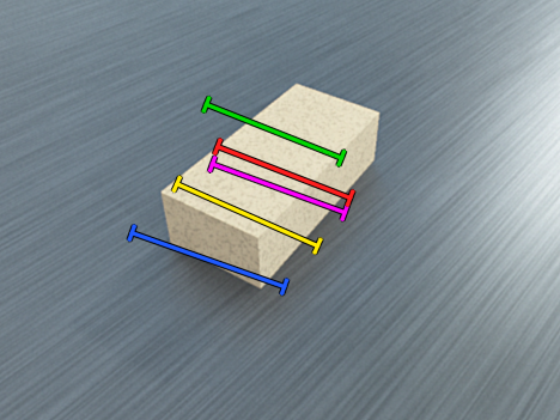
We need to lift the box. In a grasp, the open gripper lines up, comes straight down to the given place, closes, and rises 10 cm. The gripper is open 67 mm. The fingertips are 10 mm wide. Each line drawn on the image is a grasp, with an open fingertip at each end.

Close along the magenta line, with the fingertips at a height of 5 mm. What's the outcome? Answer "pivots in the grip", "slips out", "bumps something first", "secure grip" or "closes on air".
secure grip
